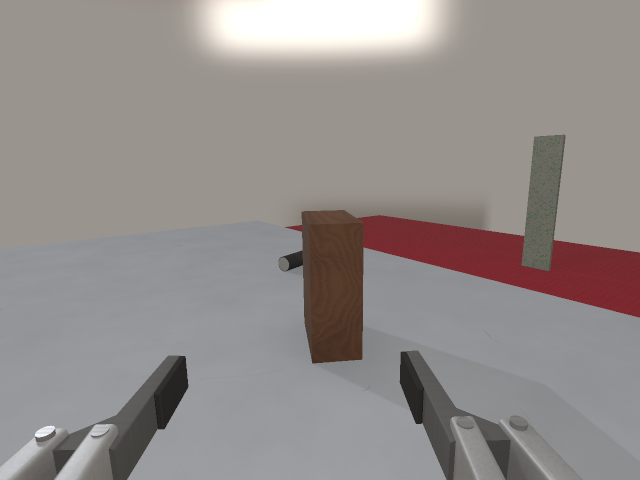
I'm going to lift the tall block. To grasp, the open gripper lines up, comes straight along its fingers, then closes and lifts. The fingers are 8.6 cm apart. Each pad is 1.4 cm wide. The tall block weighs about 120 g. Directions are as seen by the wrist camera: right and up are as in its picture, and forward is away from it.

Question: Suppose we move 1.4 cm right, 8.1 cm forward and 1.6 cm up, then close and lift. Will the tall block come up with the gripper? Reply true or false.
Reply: false
